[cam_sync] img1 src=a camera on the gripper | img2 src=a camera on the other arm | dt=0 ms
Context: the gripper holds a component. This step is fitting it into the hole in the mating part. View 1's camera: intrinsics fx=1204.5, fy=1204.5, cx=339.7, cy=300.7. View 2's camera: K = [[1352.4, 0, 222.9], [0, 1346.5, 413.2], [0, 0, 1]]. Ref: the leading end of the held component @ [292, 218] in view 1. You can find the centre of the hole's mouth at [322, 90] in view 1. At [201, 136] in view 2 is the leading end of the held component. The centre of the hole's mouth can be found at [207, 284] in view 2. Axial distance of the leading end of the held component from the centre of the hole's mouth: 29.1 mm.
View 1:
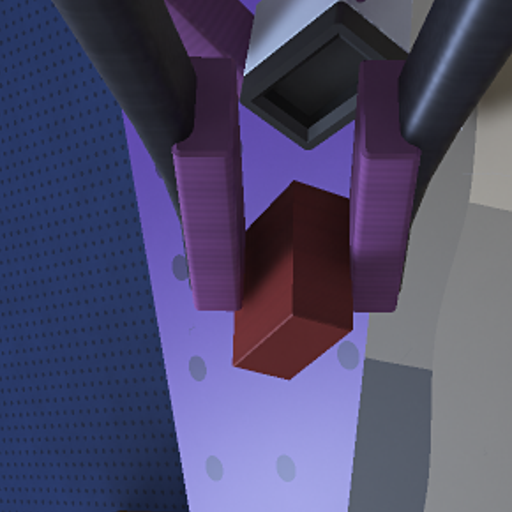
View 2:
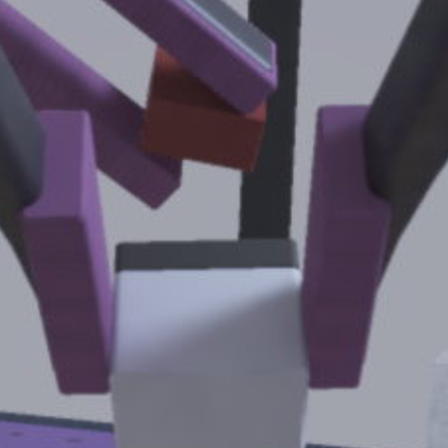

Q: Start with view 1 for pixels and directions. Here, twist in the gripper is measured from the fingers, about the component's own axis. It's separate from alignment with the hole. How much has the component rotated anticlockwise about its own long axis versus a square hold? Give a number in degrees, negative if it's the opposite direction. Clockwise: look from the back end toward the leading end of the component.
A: -29
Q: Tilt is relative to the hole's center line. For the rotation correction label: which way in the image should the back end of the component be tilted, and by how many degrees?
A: Left, 6°
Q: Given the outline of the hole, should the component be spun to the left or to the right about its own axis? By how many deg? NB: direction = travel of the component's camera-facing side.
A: Right, 13 deg
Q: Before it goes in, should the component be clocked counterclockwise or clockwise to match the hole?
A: clockwise
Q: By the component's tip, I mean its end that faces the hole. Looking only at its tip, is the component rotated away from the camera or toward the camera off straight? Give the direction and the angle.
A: Toward the camera, 7°
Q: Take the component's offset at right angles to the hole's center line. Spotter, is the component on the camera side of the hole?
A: Yes
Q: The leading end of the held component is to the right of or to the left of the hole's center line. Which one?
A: Left
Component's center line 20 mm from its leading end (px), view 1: [291, 342]
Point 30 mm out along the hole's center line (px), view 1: [305, 233]
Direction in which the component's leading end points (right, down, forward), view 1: [-0.01, -0.87, 0.49]
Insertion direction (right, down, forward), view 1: [0.07, -0.79, 0.61]
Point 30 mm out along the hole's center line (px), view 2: [203, 147]
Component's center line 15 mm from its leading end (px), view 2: [204, 90]
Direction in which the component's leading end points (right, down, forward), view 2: [-0.02, 0.64, -0.77]
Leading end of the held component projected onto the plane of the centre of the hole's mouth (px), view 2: [204, 269]
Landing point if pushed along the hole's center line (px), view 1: [310, 79]
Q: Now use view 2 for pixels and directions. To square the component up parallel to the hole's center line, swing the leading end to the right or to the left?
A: Right
